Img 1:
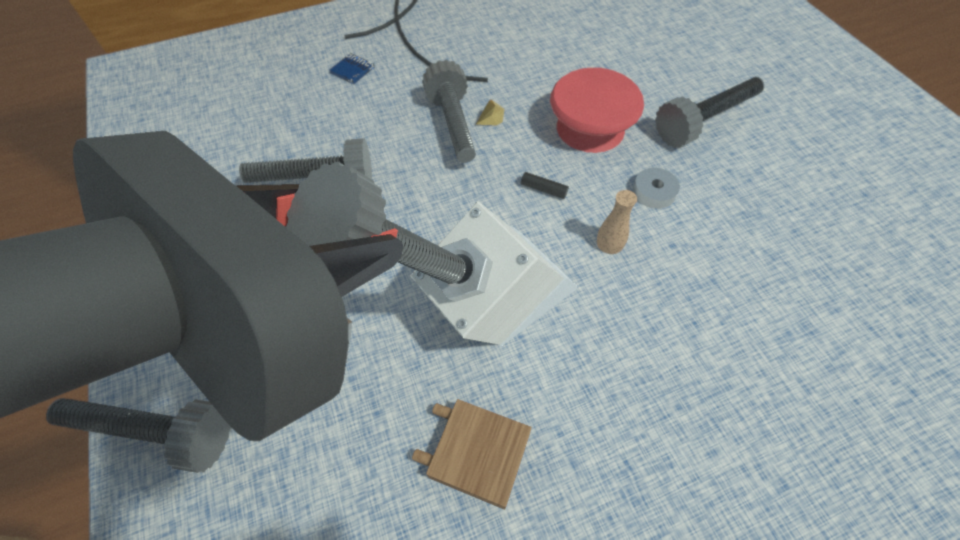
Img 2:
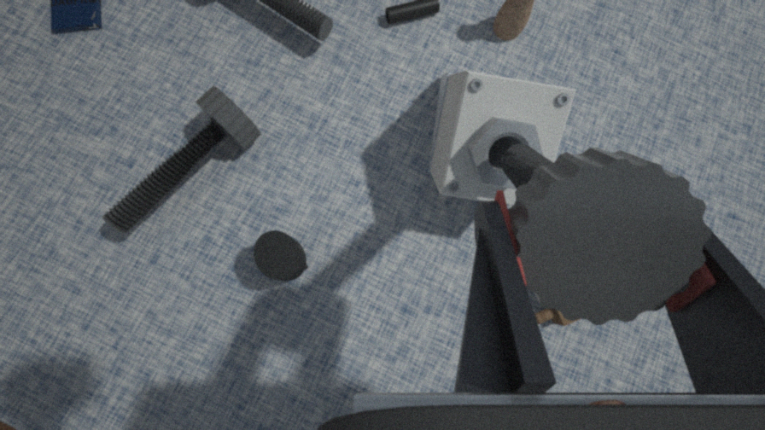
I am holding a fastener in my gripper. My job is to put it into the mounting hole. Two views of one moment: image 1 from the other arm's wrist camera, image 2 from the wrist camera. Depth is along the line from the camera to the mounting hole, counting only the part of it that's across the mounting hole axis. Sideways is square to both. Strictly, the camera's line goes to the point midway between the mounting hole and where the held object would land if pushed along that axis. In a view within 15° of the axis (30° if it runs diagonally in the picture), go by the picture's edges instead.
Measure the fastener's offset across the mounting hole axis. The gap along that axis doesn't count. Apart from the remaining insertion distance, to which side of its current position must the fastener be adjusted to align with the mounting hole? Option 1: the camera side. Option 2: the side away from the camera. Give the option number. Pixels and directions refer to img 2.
1
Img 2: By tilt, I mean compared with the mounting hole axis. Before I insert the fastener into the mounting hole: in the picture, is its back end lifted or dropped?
Dropped
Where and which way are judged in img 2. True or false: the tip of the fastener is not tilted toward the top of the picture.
False
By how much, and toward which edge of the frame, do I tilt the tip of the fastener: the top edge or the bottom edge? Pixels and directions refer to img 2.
3° toward the bottom edge
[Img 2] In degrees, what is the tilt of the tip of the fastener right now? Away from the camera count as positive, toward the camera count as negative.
+5°
